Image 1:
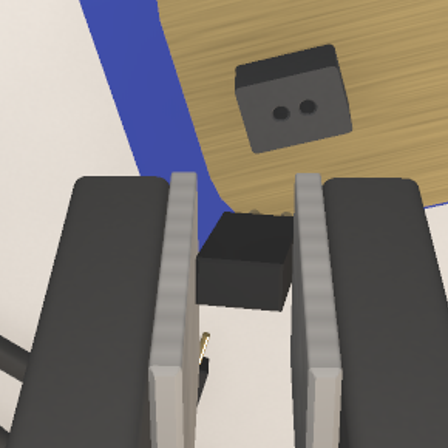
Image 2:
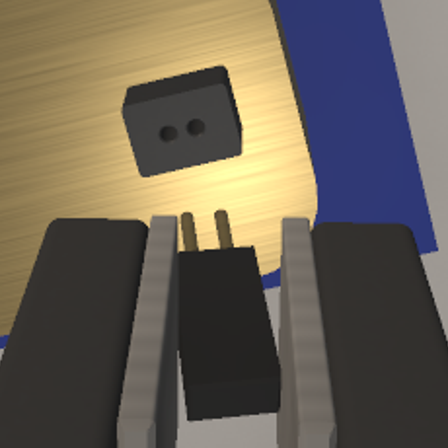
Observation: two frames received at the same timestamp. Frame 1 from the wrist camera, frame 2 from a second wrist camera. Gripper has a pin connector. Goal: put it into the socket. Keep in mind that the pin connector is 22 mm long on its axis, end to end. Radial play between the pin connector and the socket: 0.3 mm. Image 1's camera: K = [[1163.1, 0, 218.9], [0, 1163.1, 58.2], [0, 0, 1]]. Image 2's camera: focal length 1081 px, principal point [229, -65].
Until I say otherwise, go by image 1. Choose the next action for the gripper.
Tilt the pin connector's tail end 8° right and 17° away from the camera, pivoting on its tip. Roll it 15° counterclockwise, as seen from its tail end. Move the pin connector 3.4 mm right and 0.6 mm toward the camera. Then guide it straight in.
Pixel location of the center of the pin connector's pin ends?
[270, 216]
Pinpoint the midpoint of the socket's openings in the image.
[294, 110]
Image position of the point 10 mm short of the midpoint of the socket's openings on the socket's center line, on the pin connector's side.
[297, 149]
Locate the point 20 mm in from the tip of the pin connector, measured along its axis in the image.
[241, 277]
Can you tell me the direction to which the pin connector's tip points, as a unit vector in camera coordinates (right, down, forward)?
[0.18, -0.15, 0.97]
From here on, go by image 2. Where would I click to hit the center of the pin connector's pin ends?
[203, 215]
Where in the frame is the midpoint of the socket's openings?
[182, 131]
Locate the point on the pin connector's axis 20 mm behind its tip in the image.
[231, 380]
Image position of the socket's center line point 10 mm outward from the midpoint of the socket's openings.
[177, 166]
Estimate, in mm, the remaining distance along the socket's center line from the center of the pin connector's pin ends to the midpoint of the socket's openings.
23.2 mm
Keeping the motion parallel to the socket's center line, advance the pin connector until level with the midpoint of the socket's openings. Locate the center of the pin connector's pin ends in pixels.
[209, 125]
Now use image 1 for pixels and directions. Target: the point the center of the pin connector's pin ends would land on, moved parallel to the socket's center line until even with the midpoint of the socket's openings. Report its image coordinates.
[267, 116]
